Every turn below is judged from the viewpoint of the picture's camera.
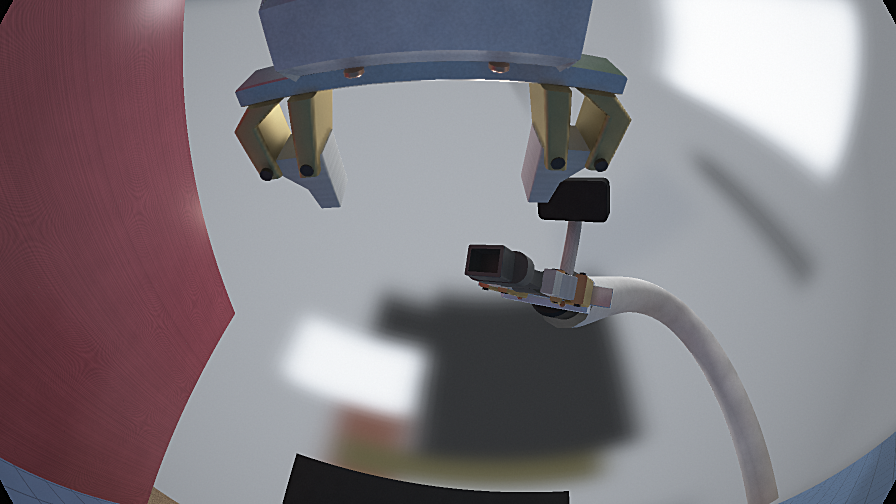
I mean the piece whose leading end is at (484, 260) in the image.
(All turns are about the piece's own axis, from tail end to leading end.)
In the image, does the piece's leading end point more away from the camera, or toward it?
toward

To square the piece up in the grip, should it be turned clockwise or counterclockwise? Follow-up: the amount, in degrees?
clockwise, 5°
